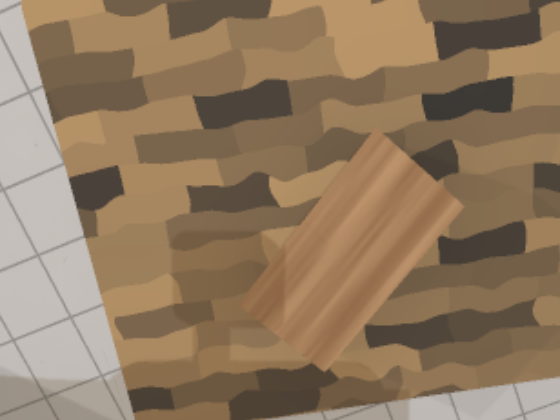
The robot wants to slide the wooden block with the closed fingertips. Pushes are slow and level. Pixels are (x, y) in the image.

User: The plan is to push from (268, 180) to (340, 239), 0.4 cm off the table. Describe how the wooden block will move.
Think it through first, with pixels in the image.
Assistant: In the image, it goes mostly right.
The center of mass is at (349, 252).
The push's line passes through the center of mass.
Pushing right, through the center of mass, slides it with almost no turn.
Answer: It slides along with almost no turn.
